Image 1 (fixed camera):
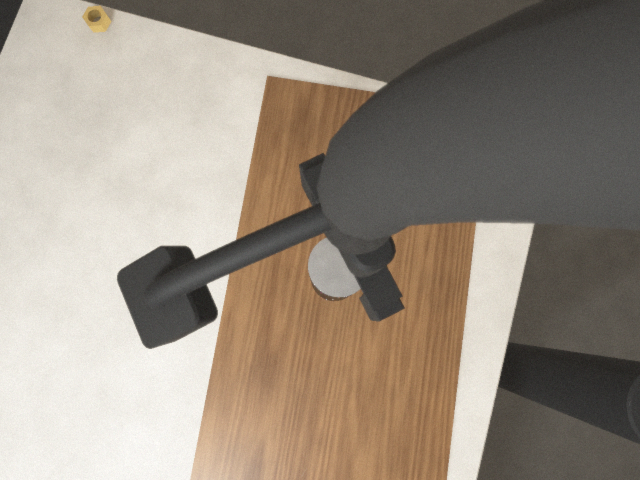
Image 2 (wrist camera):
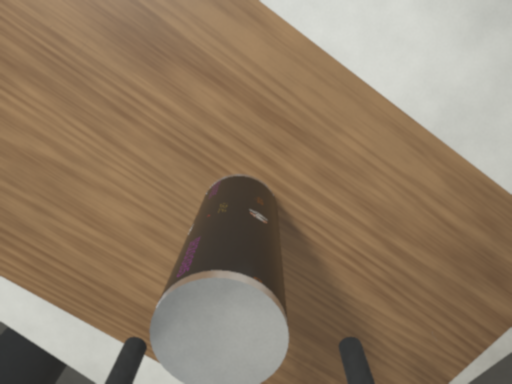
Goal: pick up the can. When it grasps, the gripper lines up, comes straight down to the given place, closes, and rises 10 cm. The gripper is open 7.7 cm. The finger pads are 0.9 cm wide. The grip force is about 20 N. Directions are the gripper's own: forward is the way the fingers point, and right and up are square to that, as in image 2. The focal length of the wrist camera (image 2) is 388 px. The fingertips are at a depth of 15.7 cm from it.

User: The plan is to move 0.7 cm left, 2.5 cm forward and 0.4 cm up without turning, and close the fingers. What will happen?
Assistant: It's held firmly, and lifts cleanly.
